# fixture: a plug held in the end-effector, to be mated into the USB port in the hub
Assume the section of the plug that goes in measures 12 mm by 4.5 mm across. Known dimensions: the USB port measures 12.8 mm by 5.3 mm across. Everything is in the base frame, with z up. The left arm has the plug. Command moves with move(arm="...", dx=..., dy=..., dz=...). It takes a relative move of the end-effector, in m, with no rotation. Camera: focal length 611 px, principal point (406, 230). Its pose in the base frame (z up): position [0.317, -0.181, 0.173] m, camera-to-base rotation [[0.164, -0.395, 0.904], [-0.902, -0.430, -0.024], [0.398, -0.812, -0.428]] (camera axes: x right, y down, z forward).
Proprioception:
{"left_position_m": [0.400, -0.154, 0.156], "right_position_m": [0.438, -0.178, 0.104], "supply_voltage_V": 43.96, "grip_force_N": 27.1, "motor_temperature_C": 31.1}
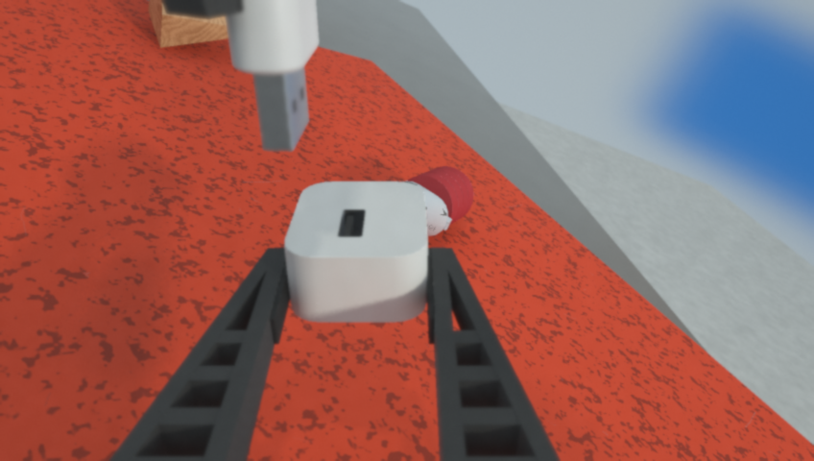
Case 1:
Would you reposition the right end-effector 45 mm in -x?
move(arm="right", dx=-0.045, dy=0.000, dz=0.000)

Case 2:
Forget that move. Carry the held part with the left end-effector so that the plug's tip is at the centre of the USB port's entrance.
move(arm="left", dx=0.032, dy=-0.012, dz=-0.025)
